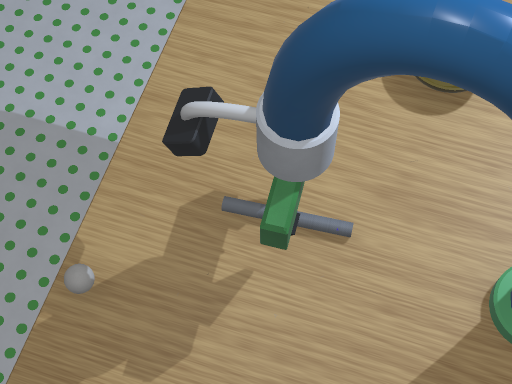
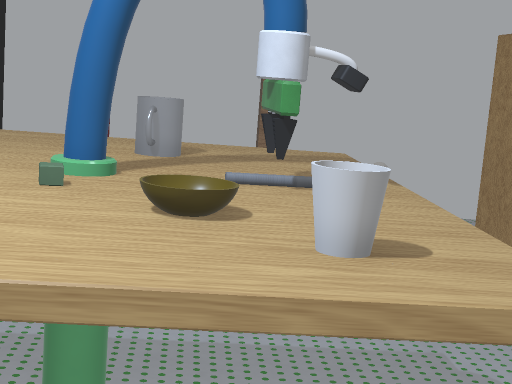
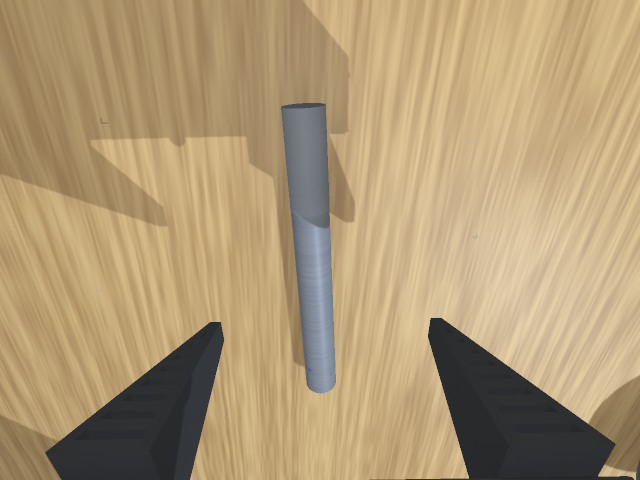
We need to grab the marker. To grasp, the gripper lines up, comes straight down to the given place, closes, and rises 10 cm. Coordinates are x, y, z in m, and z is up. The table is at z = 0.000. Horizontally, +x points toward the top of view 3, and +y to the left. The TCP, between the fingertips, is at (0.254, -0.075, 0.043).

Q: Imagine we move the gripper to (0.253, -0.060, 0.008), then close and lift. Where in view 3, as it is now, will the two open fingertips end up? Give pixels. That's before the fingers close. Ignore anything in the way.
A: (208, 280) and (374, 277)

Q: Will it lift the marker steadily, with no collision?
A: Yes.
